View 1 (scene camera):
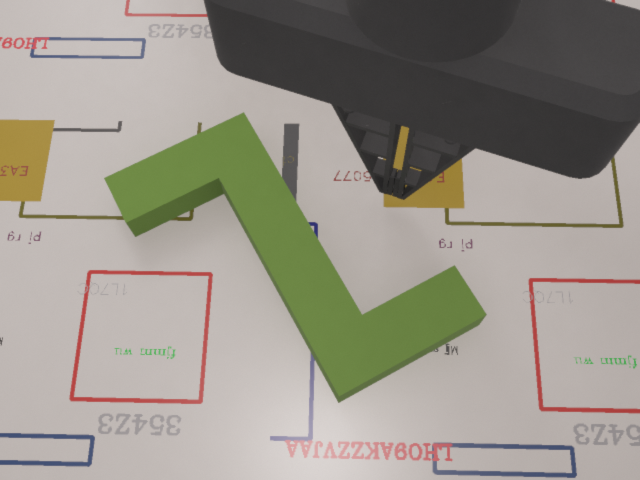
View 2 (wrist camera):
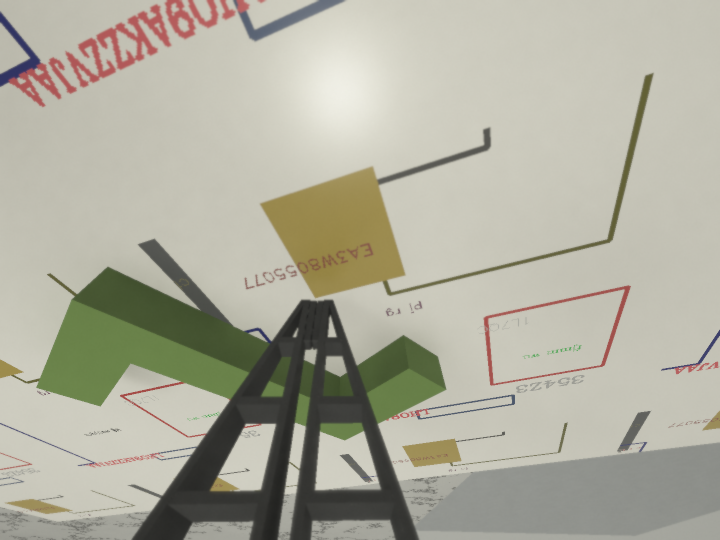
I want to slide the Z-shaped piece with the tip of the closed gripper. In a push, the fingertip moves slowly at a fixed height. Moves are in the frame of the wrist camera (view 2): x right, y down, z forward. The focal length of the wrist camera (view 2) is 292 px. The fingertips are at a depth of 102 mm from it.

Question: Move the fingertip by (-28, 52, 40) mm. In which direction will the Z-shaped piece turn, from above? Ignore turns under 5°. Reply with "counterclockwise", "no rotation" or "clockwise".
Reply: clockwise

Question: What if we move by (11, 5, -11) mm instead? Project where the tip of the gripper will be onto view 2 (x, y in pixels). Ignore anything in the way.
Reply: (347, 325)

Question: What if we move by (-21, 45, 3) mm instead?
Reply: (261, 427)

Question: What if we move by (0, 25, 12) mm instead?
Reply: (322, 364)

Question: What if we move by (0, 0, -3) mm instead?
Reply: (316, 305)

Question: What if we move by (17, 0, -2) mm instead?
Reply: (367, 304)
